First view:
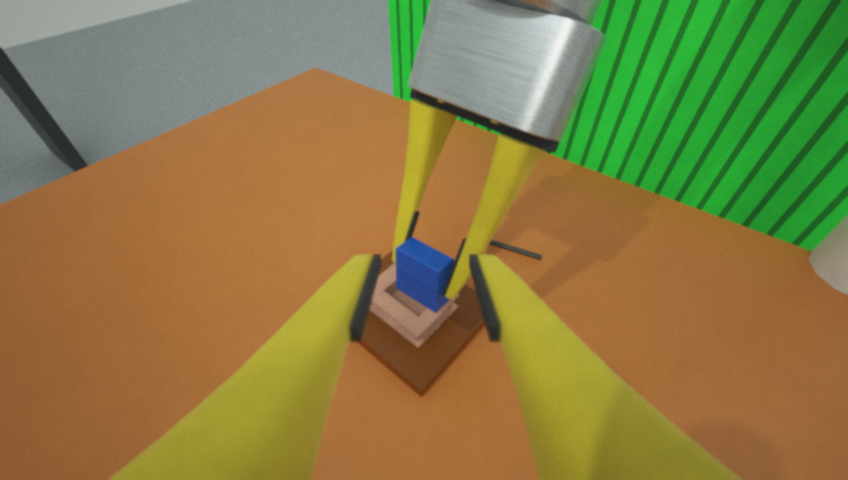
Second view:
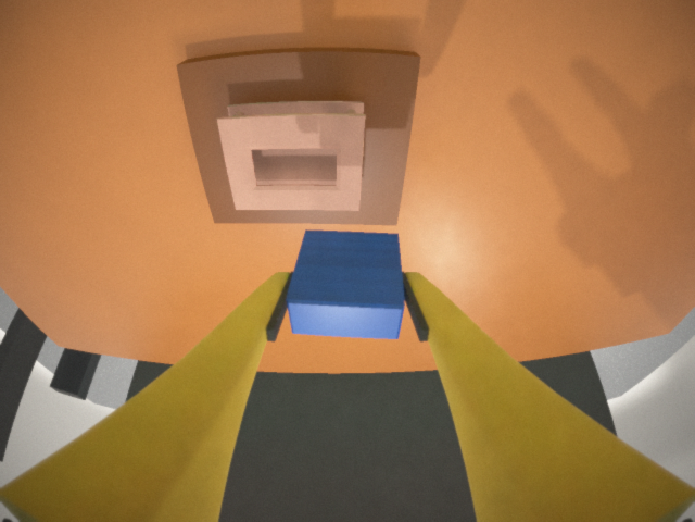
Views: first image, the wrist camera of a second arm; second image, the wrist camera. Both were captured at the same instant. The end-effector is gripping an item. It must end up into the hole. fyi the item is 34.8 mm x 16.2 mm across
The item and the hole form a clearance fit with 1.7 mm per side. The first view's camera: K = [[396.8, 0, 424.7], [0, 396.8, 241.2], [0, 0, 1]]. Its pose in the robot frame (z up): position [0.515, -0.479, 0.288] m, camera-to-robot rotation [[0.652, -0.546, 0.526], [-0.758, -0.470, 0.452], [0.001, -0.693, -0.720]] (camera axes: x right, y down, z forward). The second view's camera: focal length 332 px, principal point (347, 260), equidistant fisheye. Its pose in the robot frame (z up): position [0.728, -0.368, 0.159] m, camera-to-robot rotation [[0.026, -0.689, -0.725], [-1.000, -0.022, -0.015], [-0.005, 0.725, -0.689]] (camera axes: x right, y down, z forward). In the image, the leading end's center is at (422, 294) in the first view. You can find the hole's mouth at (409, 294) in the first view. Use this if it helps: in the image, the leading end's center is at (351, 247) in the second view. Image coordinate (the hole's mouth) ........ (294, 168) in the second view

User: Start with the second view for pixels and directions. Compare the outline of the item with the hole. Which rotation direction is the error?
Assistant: Counterclockwise
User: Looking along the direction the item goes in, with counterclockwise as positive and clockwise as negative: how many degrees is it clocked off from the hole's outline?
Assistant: 2°
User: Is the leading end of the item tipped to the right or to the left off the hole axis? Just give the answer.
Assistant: right
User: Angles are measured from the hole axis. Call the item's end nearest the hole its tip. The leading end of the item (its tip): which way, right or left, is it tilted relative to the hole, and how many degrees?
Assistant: Right, 4°
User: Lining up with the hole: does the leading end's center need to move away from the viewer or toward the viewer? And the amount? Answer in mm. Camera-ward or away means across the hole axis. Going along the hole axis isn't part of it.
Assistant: toward, 10.0 mm
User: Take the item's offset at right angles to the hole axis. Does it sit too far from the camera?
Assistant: Yes.
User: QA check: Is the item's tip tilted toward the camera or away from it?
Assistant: The tip is tilted 6° away from the camera.
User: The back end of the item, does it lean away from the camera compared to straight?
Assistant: No
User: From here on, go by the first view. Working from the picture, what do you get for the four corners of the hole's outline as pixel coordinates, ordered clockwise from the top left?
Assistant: (383, 289), (400, 275), (435, 299), (418, 315)
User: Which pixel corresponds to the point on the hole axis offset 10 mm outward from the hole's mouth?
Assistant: (408, 286)
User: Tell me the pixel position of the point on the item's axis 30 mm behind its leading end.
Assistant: (424, 262)
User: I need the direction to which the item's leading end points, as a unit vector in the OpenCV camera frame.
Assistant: [-0.03, 0.78, 0.62]
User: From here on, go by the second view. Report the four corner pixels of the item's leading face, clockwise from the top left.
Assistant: (308, 230), (395, 233), (392, 263), (310, 259)
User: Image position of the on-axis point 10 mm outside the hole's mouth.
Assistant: (290, 180)
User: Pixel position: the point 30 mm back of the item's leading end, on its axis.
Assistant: (346, 303)
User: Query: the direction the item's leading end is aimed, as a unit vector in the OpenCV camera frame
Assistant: [0.07, -0.64, 0.77]
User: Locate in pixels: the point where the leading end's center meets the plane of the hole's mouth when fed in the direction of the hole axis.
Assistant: (351, 193)
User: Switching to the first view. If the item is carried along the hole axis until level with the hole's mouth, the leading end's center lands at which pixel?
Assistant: (423, 323)
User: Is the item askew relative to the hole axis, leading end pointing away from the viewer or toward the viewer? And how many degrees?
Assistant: toward, 7°
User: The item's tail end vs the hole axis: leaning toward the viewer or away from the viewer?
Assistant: away
